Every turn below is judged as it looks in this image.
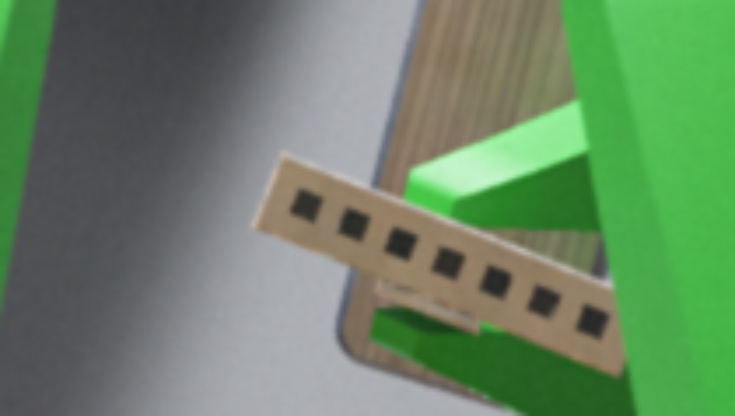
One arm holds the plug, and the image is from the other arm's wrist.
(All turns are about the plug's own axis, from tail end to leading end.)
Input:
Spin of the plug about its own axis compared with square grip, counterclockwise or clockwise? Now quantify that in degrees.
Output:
6.8 deg clockwise
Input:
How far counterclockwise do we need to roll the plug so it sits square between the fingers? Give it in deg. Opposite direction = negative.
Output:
6.8
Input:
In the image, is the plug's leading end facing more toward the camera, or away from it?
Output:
Toward
